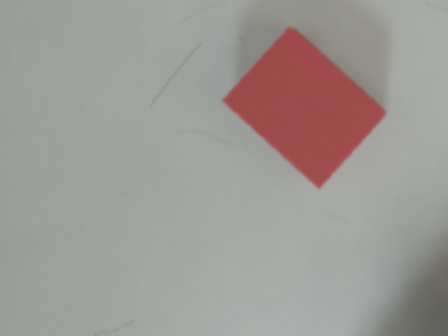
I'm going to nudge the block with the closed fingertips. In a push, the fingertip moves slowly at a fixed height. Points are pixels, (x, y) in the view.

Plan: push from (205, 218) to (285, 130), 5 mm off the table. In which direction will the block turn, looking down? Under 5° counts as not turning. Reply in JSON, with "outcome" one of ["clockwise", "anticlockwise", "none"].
{"outcome": "none"}
